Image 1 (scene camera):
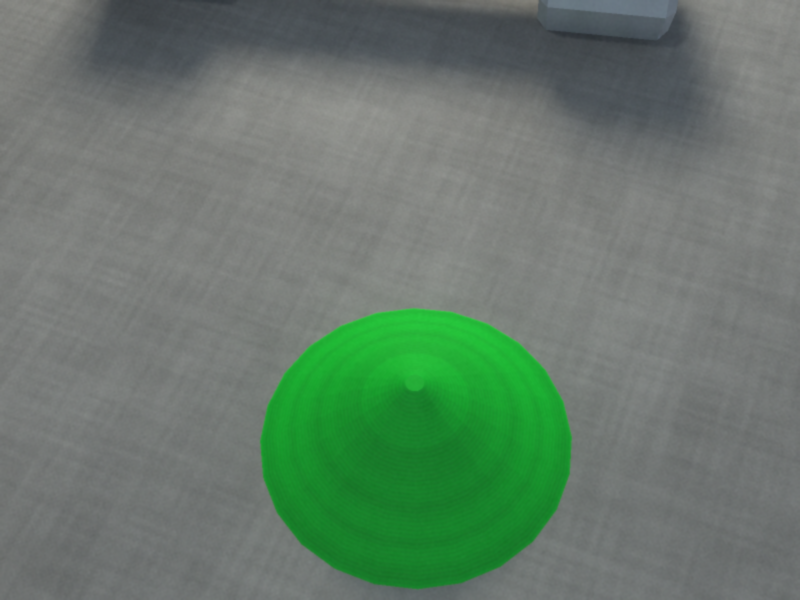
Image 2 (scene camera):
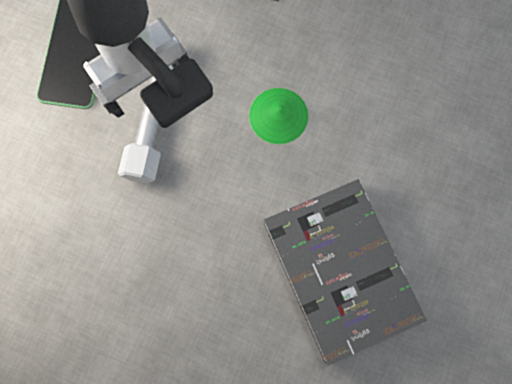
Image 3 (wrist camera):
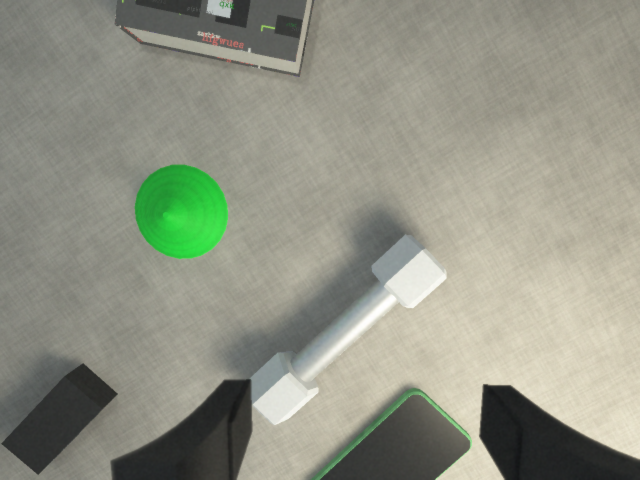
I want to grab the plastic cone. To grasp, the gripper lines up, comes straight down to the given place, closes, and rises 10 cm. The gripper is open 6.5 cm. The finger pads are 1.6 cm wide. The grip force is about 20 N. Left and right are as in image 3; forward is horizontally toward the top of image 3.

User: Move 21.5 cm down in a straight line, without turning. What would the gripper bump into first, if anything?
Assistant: The dumbbell
